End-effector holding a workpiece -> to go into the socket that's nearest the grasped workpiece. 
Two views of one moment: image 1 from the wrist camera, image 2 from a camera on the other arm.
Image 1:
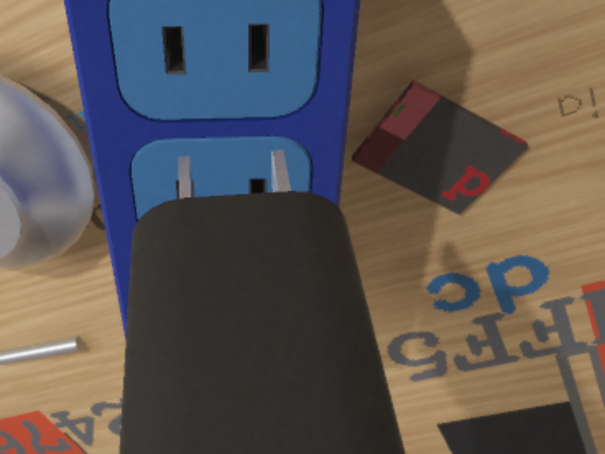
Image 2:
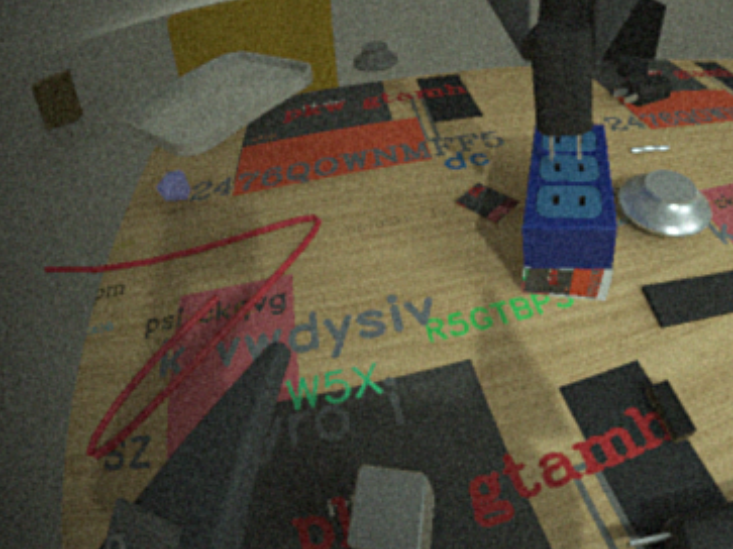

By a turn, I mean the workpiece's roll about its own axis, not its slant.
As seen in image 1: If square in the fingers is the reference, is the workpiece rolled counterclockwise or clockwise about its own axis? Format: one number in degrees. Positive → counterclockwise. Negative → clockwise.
1
